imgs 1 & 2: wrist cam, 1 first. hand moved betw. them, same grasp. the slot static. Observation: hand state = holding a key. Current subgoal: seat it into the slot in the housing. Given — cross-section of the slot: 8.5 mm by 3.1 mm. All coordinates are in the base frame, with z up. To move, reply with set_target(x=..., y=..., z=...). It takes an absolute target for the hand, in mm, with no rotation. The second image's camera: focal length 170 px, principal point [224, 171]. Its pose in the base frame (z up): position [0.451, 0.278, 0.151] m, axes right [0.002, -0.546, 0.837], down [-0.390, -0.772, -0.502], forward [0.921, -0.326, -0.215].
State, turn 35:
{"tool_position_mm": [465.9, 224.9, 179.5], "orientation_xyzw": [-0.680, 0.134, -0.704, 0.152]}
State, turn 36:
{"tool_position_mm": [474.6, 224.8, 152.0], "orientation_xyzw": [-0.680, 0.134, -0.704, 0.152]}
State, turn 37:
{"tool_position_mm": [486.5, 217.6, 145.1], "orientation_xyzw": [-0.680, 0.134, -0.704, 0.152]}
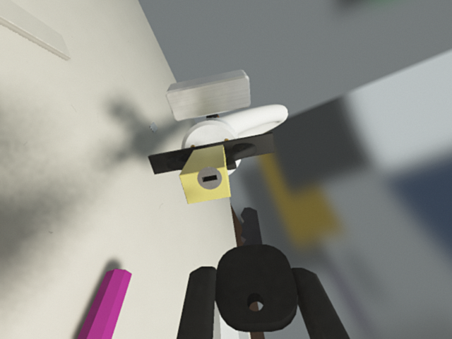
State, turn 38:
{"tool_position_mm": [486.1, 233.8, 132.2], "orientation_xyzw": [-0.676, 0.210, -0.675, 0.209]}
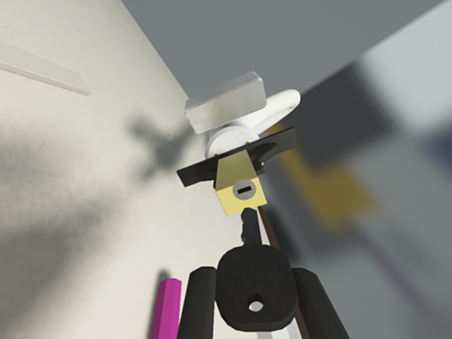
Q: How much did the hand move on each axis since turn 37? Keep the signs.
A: [-0.4, 16.2, -12.9]
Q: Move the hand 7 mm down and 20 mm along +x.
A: set_target(x=506.1, y=233.8, z=125.2)
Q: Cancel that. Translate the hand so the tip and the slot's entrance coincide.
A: set_target(x=510.5, y=230.3, z=131.4)
